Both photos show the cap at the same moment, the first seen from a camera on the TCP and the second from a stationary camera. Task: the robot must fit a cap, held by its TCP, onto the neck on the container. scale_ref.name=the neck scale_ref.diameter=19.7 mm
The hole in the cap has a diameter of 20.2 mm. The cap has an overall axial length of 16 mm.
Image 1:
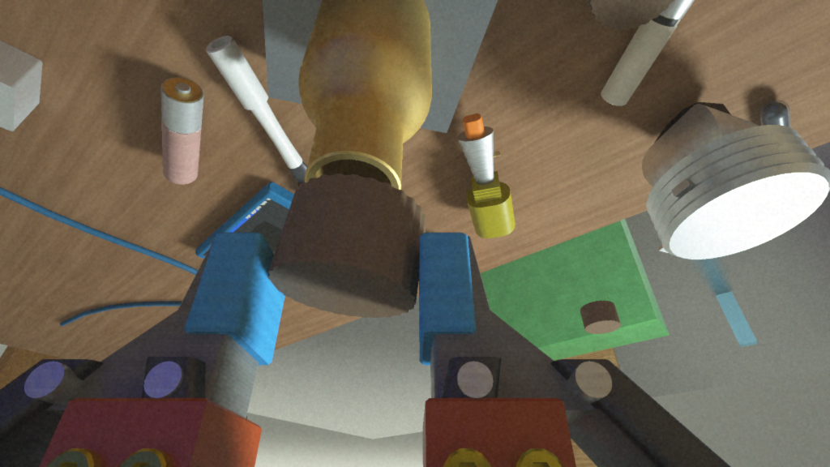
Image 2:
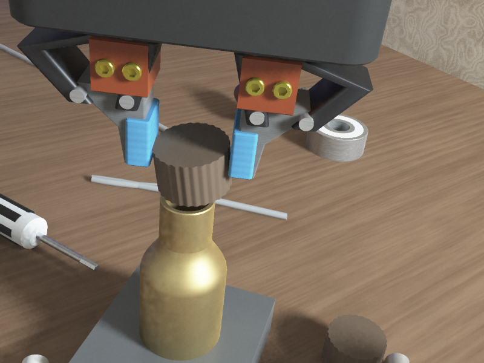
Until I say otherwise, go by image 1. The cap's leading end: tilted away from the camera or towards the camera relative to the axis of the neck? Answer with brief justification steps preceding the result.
If it were straight, the cap would be seen about 51° from end-on
It's seen about 60° from end-on
Its back end leans 60 - 51 = 9° away from the camera, so its leading end points towards the camera
Answer: towards
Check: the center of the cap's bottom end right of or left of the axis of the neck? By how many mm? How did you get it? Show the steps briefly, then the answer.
Leading end at [360, 215], neck at [353, 188]
Gap along the axis ≈ 7.1 mm
Pushed straight on, it lands at [363, 188]
Its miss has a component of 10.4 px right
Scale that way ≈ 4.92 px/mm
Offset = 10.4 / 4.92 = 2.1 mm
Answer: right, 2.1 mm
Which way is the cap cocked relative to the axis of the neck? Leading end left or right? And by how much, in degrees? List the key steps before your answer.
Leading end at [360, 215]
10 mm back along its center line: [350, 261]
If it were straight, that would be at [355, 258]
The difference has a component of 4.9 px left
At about 5.56 px/mm, that's 4.9 / 5.56 = 0.9 mm
Its back end leans asin(0.9 / 10) = 5° that way, so its leading end points right
Answer: right, 5°
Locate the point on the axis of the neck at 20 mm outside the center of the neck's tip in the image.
[341, 272]
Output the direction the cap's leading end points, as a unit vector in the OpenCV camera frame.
[0.12, -0.86, 0.49]
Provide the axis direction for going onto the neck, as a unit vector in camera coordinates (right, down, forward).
[0.01, -0.80, 0.59]
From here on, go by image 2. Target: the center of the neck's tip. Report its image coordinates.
[187, 198]
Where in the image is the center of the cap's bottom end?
[194, 182]
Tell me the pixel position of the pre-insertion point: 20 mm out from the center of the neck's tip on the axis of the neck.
[190, 149]
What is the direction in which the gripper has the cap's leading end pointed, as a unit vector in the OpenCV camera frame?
[0.03, 0.78, 0.63]
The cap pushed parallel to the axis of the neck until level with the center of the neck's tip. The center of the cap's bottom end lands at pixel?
[193, 199]
